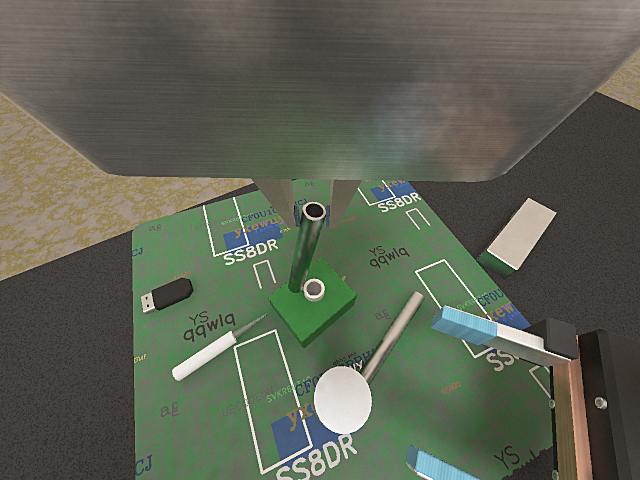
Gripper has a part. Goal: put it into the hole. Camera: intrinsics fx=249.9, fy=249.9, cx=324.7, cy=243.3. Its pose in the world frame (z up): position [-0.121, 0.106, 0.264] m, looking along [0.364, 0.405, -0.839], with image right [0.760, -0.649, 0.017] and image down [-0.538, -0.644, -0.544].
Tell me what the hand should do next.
Swing the part's top 10° to the left and 2° away from the viewer, pivoting on its bottom. Move the part 17 mm to the right and 3 mm toward the viewer. Then push it straight in.
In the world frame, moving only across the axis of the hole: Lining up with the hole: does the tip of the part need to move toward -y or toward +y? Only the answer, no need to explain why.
-y
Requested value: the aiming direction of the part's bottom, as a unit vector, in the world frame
[-0.13, 0.12, -0.98]
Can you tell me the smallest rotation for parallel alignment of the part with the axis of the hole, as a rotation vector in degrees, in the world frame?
[-7, -8, 0]
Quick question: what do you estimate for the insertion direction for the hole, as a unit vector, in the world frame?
[0.00, 0.00, -1.00]
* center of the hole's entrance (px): [314, 288]
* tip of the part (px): [295, 285]
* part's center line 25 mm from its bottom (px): [298, 274]
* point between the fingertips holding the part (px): [312, 223]
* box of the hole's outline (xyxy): [306, 281, 321, 295]
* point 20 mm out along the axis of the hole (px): [313, 279]
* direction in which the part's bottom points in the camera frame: [-0.20, 0.53, 0.83]
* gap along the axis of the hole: 5 mm
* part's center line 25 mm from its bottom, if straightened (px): [293, 274]
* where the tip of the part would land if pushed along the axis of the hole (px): [296, 288]
